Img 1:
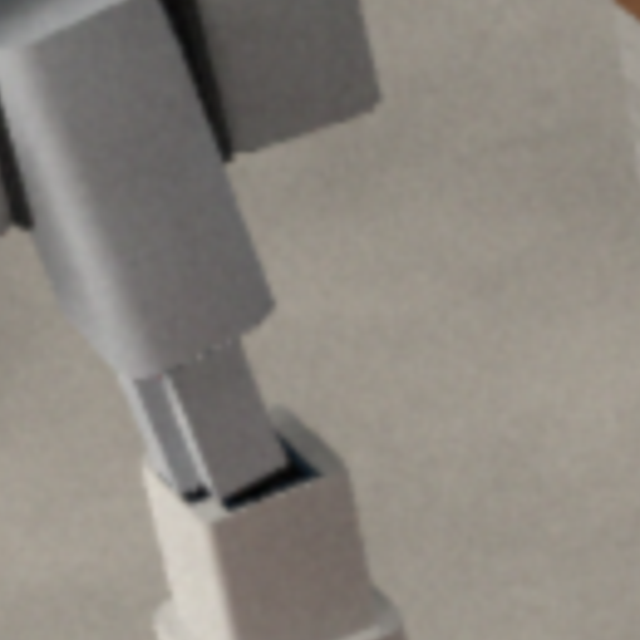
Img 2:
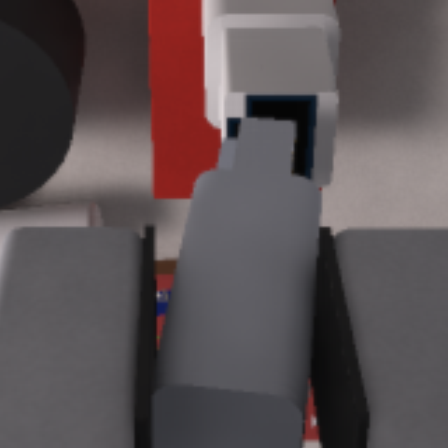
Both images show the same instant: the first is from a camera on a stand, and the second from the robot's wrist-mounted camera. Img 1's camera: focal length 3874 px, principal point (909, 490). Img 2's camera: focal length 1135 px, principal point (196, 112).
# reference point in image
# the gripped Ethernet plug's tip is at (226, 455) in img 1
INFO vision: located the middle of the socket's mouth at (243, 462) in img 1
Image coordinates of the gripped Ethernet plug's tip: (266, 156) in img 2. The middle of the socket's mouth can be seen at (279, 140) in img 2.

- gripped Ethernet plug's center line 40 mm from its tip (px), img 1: (67, 55)
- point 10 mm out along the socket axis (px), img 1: (221, 361)
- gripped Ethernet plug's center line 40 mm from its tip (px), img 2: (231, 402)
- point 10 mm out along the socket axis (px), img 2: (285, 189)
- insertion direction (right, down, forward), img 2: [-0.01, -0.55, 0.84]
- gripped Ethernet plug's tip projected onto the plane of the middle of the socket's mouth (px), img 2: (265, 148)
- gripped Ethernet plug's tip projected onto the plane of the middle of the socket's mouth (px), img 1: (230, 474)
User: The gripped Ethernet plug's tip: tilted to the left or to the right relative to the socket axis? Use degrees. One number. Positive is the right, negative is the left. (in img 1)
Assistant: 8
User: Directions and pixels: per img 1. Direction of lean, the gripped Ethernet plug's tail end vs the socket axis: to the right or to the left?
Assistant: left
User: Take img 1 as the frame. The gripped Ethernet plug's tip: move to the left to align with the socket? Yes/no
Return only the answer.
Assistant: no
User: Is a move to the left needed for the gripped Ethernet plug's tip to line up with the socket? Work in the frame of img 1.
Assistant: no
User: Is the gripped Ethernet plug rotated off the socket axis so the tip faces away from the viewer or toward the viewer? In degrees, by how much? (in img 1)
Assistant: away, 3°
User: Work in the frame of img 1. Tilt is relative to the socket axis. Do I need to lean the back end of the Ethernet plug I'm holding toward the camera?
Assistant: No.
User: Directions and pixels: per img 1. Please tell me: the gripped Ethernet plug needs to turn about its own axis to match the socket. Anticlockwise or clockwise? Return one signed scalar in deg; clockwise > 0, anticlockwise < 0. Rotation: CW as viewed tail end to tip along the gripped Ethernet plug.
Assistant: -1
